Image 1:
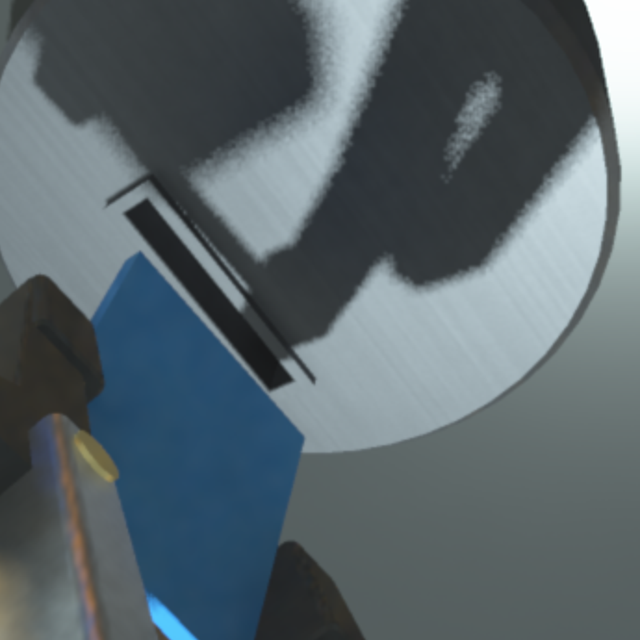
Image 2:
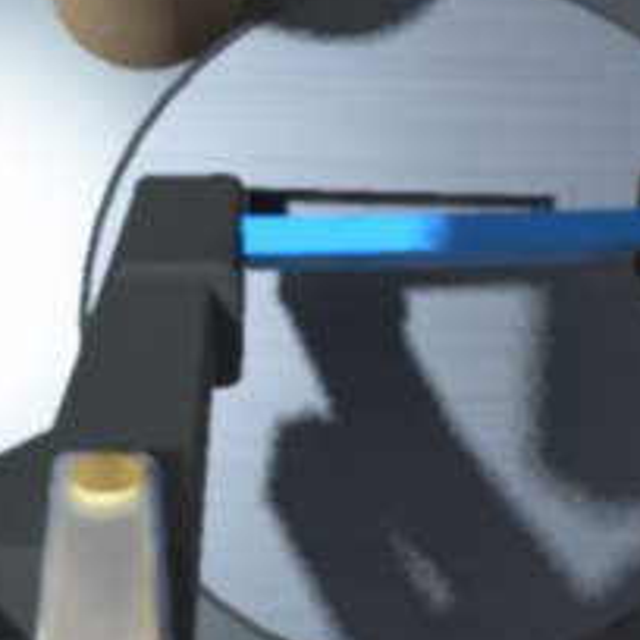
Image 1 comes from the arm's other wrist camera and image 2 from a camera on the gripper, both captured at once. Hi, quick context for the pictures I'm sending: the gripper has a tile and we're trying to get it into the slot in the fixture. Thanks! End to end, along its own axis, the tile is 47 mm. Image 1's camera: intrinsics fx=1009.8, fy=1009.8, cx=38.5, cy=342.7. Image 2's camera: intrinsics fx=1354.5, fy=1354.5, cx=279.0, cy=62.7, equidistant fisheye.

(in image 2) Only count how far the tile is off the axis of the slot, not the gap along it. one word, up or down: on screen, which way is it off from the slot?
down
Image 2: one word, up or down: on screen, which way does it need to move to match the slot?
up
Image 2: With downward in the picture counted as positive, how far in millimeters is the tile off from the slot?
+7 mm
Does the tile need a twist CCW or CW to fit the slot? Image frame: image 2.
It needs a 3° twist CW.
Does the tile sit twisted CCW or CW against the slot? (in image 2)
It sits twisted 3° CCW.
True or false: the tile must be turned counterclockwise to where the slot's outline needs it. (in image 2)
False
